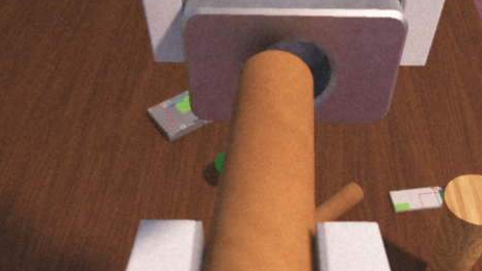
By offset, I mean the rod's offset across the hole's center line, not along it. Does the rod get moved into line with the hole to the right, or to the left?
right
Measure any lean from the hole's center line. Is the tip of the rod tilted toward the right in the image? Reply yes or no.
yes
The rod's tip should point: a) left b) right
a
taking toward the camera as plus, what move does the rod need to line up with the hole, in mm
-3.5 mm
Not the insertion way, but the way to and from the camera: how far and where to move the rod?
3.5 mm farther from the camera
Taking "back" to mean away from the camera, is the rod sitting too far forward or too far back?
too far forward
